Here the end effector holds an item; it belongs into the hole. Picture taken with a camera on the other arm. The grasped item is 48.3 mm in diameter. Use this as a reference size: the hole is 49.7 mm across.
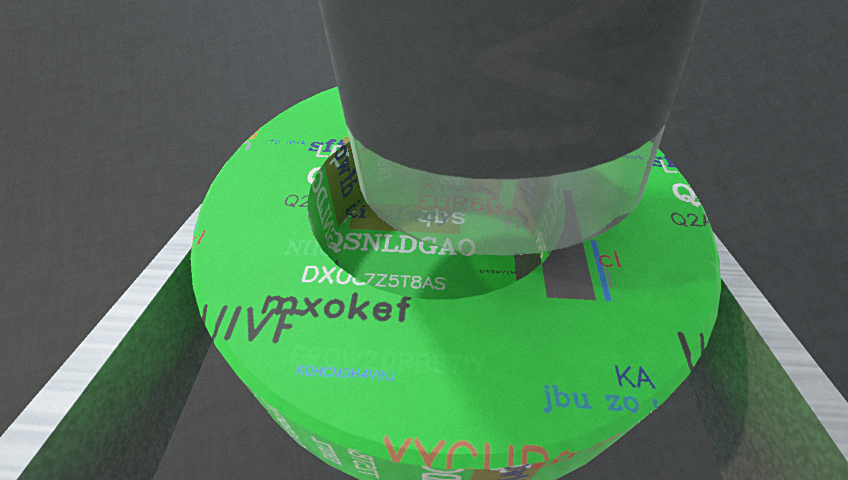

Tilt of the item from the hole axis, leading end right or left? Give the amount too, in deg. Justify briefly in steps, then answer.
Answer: Leading end at (495, 169)
20 mm back along its center line: (499, 53)
If it were straight, that would be at (514, 60)
The difference has a component of 14.9 px left
At about 6.97 px/mm, that's 14.9 / 6.97 = 2.1 mm
Its tail end leans asin(2.1 / 20) = 6° that way, so its leading end points right
=> right, 6°
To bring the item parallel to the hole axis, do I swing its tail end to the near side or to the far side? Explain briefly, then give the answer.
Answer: If it were straight, the item would be seen about 50° from end-on
It's seen about 57° from end-on
Its tail end leans 57 - 50 = 7° to the far side, so its leading end points to the near side
=> near side
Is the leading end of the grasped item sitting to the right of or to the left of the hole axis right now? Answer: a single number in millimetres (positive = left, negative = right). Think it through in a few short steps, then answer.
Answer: Leading end at (495, 169), hole at (436, 191)
Gap along the axis ≈ 7.7 mm
Pushed straight in, it lands at (490, 200)
Its miss has a component of 54.7 px right
Scale that way ≈ 5.17 px/mm
Offset = 54.7 / 5.17 = 10.6 mm
=> -10.6
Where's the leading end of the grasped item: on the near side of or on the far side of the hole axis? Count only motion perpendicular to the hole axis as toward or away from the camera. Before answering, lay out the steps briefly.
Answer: Leading end at (495, 169), hole at (436, 191)
Gap along the axis ≈ 7.7 mm
Pushed straight in, it lands at (490, 200)
Its miss has a component of 3.6 px to the near side
Scale that way ≈ 3.57 px/mm
Offset = 3.6 / 3.57 = 1.0 mm
=> near side
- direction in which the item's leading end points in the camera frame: [0.08, 0.74, 0.66]
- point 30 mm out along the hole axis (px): (441, 36)
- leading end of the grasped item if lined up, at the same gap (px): (437, 160)
